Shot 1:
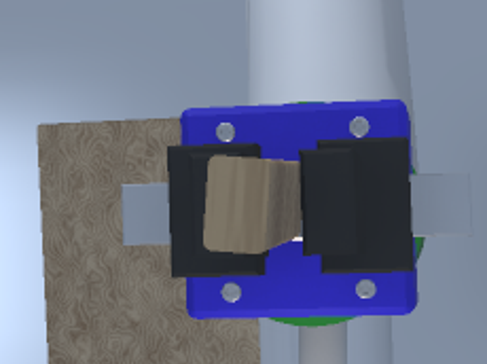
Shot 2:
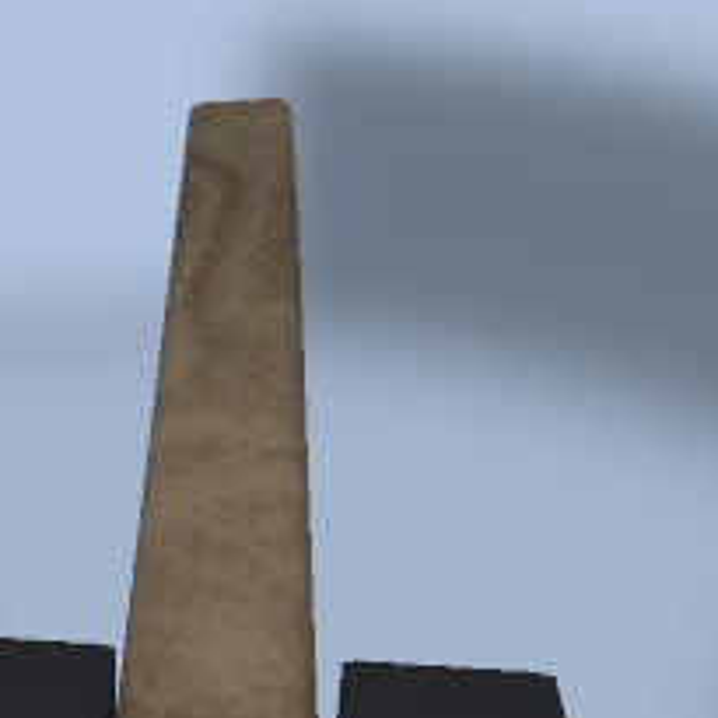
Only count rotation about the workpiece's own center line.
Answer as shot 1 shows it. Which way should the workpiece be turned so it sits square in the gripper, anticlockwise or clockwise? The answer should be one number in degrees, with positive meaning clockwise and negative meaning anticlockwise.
-6.1
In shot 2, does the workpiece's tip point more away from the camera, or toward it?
away
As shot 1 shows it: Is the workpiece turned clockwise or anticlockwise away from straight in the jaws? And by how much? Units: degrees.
clockwise, 6.1 degrees
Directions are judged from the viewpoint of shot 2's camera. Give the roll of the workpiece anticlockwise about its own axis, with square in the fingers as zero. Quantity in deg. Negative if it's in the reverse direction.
6.1
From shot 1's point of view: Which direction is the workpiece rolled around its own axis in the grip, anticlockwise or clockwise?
clockwise
